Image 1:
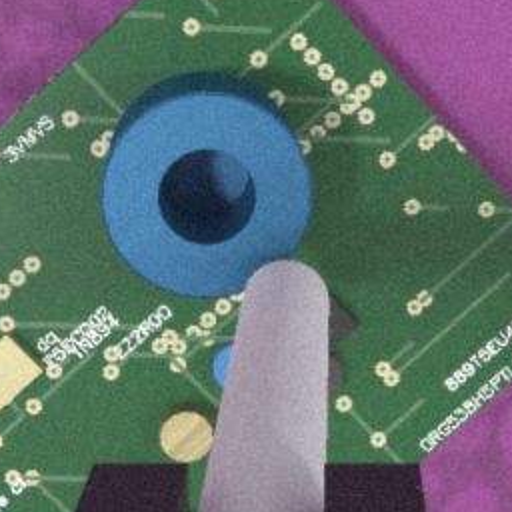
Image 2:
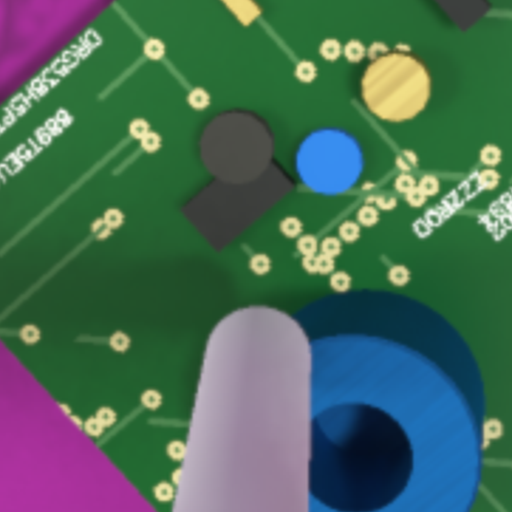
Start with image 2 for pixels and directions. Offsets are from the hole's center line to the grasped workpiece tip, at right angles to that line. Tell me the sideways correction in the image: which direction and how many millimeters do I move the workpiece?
Right, 11.2 mm

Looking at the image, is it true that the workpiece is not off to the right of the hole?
Yes

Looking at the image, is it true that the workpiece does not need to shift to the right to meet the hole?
No

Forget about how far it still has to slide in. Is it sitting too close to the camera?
Yes

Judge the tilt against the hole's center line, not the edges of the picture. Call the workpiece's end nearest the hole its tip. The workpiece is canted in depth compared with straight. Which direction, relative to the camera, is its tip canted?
Away from the camera

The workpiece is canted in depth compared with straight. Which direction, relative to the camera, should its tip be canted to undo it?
Toward the camera

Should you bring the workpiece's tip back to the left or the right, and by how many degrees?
The right, 5°

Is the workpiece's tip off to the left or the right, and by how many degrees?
The left, 5°
